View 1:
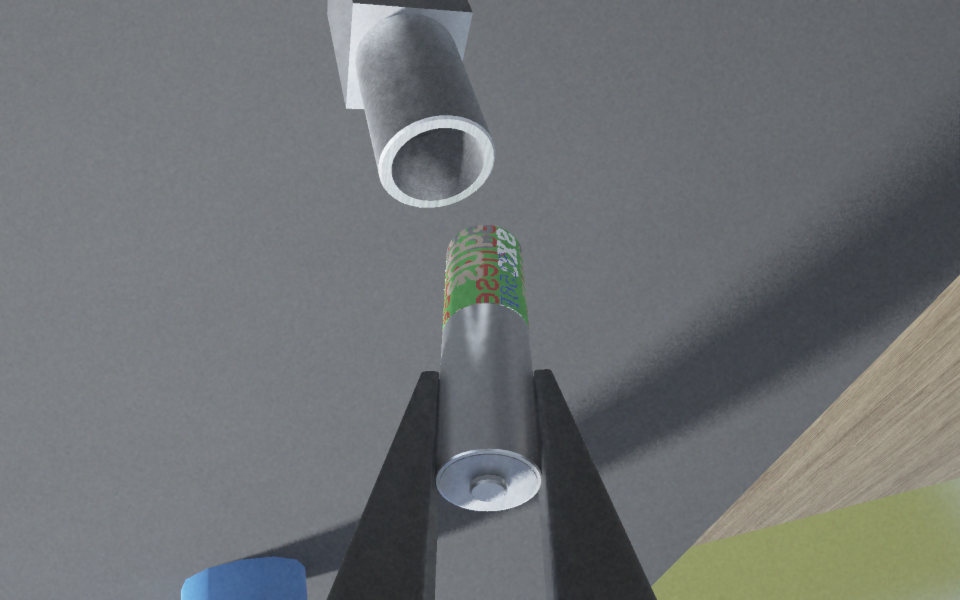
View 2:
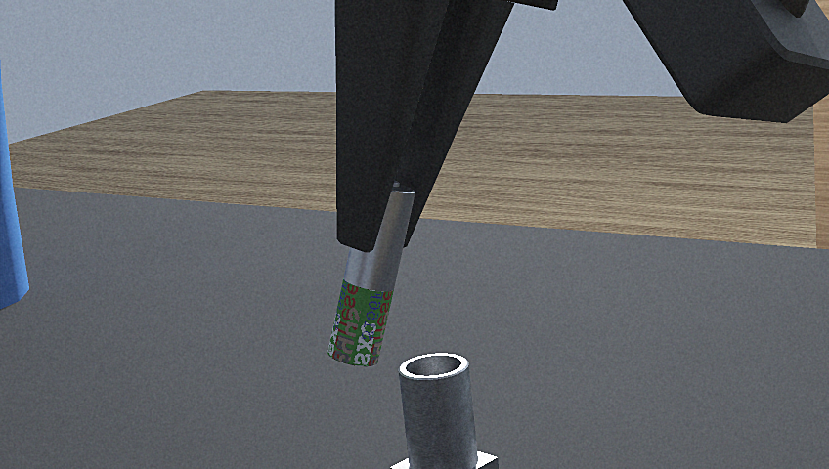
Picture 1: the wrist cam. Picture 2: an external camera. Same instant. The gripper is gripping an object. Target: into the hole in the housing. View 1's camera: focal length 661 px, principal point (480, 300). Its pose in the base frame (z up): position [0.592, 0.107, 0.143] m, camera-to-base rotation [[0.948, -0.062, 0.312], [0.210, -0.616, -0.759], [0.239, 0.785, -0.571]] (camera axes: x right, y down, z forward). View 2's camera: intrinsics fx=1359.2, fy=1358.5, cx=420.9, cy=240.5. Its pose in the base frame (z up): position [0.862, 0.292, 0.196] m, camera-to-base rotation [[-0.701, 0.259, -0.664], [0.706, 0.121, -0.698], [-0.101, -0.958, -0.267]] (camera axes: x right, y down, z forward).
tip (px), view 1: (484, 254)
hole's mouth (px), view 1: (438, 166)
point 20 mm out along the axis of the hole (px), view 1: (466, 258)
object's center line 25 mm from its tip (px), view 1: (486, 349)
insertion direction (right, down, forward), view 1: [-0.24, -0.79, 0.57]
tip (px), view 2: (352, 358)
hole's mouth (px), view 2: (433, 365)
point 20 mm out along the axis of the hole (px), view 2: (426, 296)
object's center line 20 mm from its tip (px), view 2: (367, 290)
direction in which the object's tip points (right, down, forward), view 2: [-0.21, 0.96, 0.19]
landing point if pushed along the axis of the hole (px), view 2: (353, 365)
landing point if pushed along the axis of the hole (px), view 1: (481, 246)
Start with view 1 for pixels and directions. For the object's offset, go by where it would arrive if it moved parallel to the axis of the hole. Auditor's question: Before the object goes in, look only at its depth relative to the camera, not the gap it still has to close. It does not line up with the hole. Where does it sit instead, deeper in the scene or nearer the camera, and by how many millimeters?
Deeper in the scene, 22.9 mm
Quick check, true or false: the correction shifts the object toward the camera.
True
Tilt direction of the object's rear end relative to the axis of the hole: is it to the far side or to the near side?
near side
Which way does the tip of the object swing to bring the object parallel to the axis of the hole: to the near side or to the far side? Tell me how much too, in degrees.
15 deg to the near side
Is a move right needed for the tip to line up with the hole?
no
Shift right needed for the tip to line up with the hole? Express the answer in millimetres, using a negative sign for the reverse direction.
-3.0
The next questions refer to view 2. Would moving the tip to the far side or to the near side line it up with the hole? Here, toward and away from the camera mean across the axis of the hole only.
near side
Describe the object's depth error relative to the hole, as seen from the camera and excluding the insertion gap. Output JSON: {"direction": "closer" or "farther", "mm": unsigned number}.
{"direction": "farther", "mm": 6.9}
